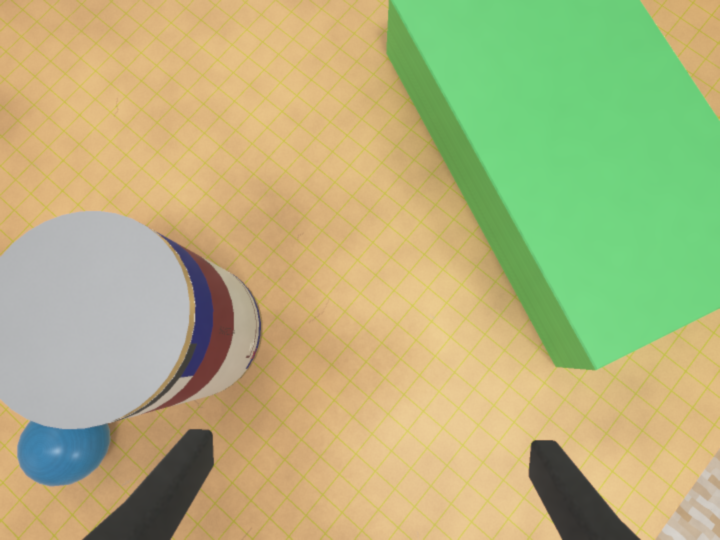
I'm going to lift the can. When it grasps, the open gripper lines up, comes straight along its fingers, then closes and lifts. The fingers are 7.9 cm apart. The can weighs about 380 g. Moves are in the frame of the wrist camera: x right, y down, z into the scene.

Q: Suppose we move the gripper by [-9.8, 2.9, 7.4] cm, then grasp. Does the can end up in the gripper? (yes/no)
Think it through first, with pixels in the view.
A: Open fingertips: [28, 451] and [220, 458]
Their height above the table: 6.9 cm
Way in: clear.
Between the pads: nothing. They close 1.2 cm to the side of it.
Answer: no

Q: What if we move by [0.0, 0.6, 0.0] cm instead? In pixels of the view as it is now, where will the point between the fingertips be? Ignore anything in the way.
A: [369, 478]

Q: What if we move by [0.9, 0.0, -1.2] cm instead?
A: [410, 475]

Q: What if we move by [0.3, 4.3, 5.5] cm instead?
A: [374, 515]

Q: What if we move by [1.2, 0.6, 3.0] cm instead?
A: [406, 437]

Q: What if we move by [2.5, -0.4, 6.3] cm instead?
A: [430, 380]

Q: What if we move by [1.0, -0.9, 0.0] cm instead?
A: [410, 416]

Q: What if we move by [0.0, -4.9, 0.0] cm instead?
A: [369, 257]

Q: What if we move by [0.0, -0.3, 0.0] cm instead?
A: [369, 441]
